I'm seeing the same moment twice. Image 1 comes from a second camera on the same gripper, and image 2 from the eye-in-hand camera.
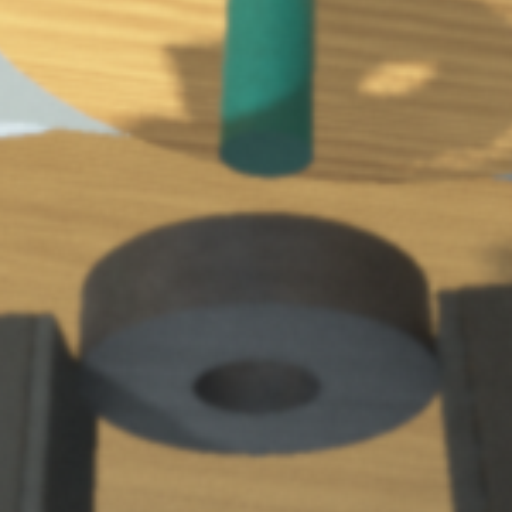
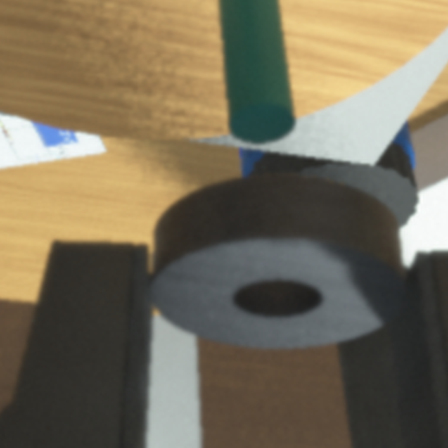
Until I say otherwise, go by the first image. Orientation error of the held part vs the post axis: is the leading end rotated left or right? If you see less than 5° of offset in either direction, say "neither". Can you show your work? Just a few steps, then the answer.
Leading end at (254, 298)
10 mm back along its center line: (257, 414)
If it were straight, that would be at (250, 416)
The difference has a component of 7.5 px right
At about 12.73 px/mm, that's 7.5 / 12.73 = 0.6 mm
Its rear end leans asin(0.6 / 10) = 3° that way, so its leading end points left
Final answer: neither
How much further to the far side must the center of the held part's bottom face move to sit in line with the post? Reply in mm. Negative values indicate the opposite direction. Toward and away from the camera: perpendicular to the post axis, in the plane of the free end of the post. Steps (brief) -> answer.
The first image: leading end at (254, 298), post at (266, 155)
The second image: leading end at (275, 236), post at (262, 124)
Let g be the gap along the axis, d the offset away from the first image's camera, and s the offset to the right in the first image
s ≈ -0.7 mm
In the first image it looks 11.9 mm out along the axis: 0.87 g + 0.5 d = 11.9
In the second image it looks 13.3 mm out along the axis: 0.8 g - 0.58 d - 0.14 s = 13.3
Solving: g = 14.9 mm, d = -2.2 mm
Final answer: 2.2
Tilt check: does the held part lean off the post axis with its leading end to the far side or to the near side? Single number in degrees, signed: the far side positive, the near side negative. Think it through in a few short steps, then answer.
Leading end at (254, 298)
10 mm back along its center line: (257, 414)
If it were straight, that would be at (250, 416)
The difference has a component of 2.4 px to the near side
At about 4.43 px/mm, that's 2.4 / 4.43 = 0.5 mm
Its rear end leans asin(0.5 / 10) = 3° that way, so its leading end points to the far side
Final answer: 3
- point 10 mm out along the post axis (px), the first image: (263, 256)
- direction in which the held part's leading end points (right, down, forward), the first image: [0.02, -0.78, 0.63]
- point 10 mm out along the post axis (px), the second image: (269, 191)
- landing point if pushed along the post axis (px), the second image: (264, 134)
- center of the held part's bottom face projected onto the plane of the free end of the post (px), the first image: (259, 143)
